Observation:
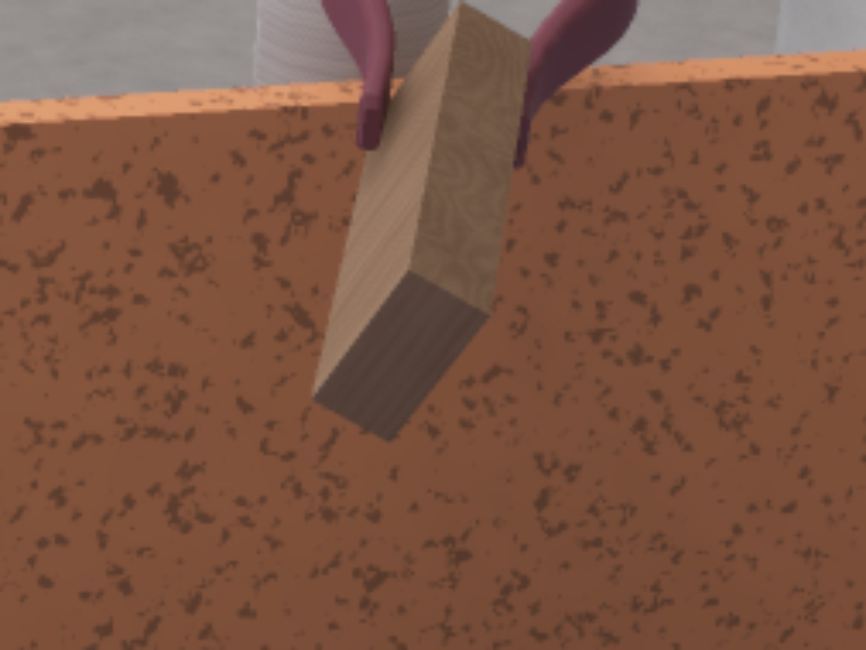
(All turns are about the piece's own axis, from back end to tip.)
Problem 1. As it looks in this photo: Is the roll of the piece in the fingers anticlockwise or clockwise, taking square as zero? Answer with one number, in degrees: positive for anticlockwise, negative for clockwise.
-26
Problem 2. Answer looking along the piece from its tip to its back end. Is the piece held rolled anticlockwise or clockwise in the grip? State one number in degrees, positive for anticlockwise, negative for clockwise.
-26
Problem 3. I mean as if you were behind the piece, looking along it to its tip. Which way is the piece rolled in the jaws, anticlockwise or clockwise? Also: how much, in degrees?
Anticlockwise, 26°
